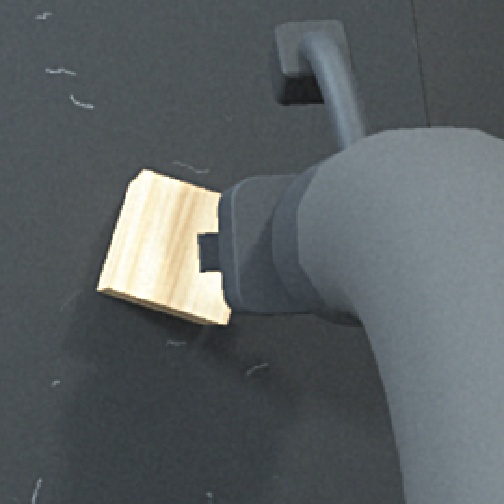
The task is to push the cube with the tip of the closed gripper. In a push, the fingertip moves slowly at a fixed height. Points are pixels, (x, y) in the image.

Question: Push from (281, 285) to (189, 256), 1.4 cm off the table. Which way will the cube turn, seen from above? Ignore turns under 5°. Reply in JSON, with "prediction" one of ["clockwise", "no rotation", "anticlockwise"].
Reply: {"prediction": "no rotation"}
